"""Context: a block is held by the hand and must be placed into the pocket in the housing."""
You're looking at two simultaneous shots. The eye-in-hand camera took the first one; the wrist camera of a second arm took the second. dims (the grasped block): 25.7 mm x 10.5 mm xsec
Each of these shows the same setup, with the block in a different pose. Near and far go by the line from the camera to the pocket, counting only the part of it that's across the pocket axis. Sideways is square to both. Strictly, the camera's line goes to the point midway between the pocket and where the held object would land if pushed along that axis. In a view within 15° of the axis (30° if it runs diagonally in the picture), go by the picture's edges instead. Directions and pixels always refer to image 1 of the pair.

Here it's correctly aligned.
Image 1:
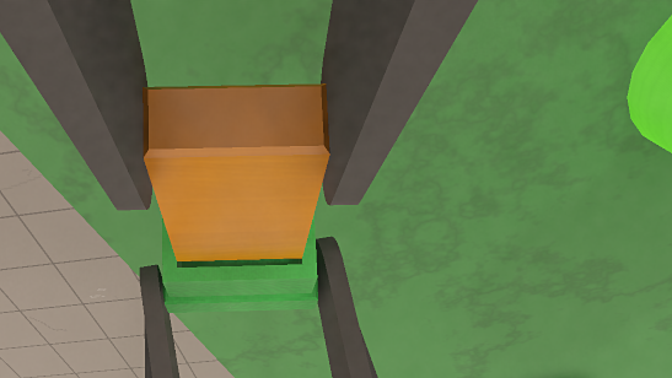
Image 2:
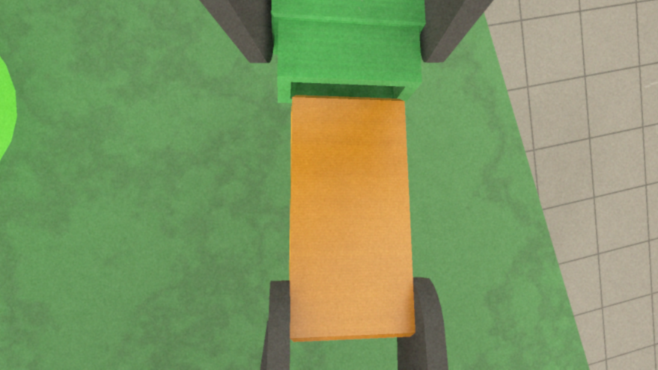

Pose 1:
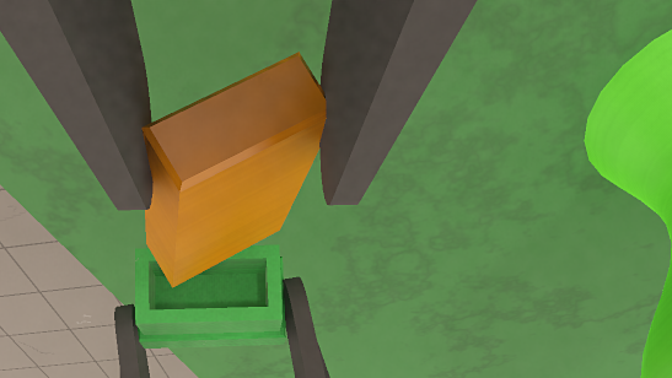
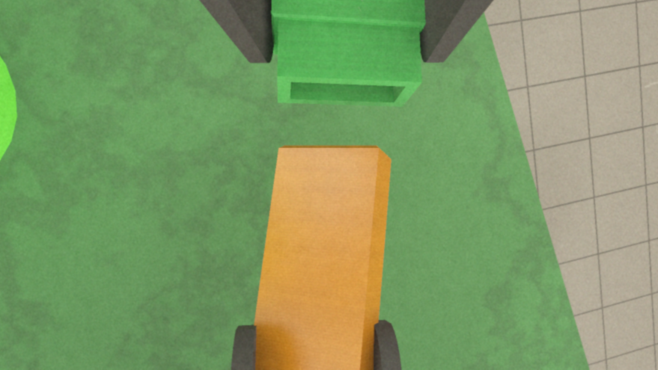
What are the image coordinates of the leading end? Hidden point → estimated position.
[213, 238]

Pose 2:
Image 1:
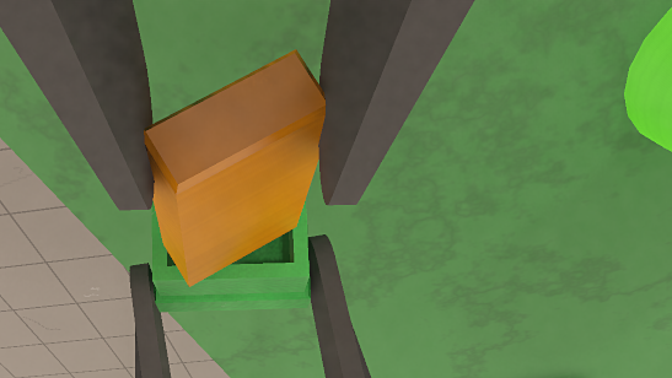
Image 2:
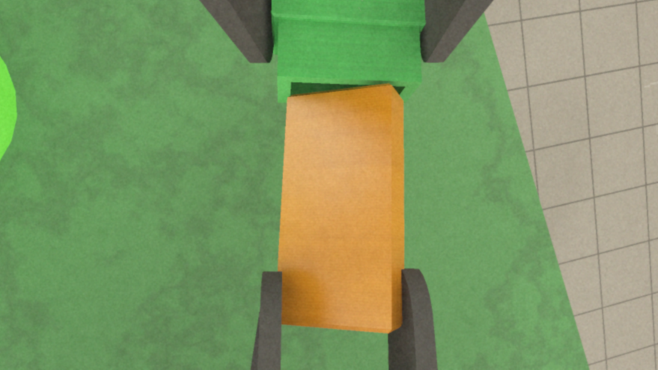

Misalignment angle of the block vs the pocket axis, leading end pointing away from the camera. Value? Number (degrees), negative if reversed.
0

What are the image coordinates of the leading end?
[230, 236]

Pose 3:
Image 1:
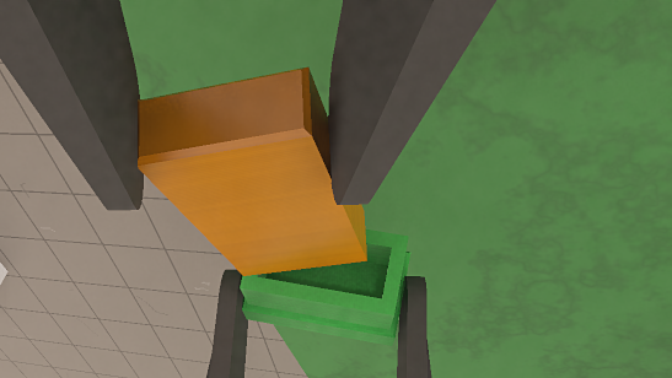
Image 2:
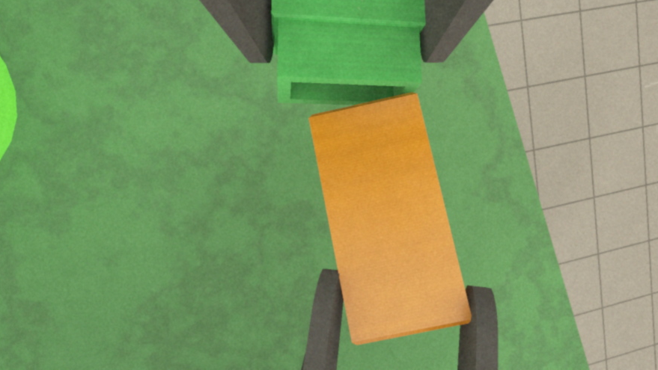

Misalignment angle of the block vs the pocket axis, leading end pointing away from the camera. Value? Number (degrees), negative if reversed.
-3

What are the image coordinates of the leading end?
[304, 245]

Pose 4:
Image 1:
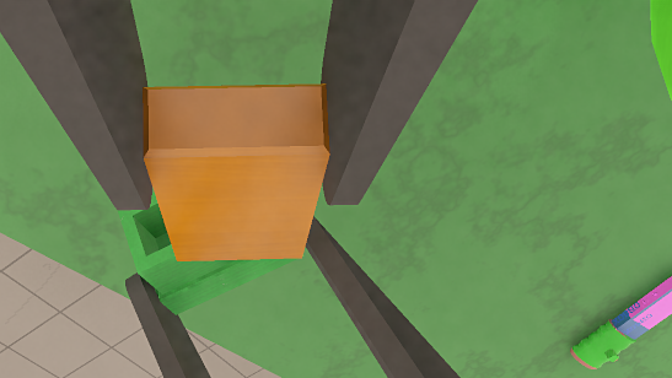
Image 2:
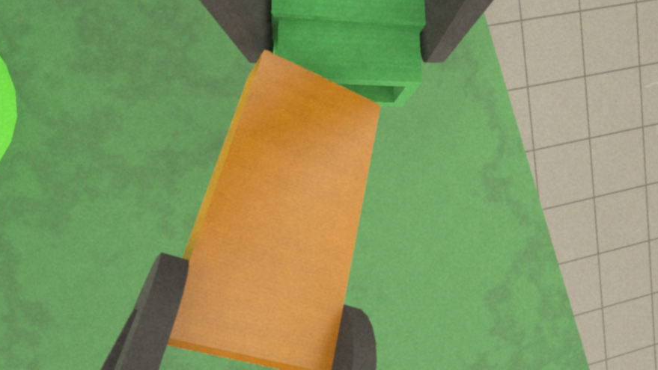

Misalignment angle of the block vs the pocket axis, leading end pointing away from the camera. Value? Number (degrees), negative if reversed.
16

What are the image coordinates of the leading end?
[239, 236]
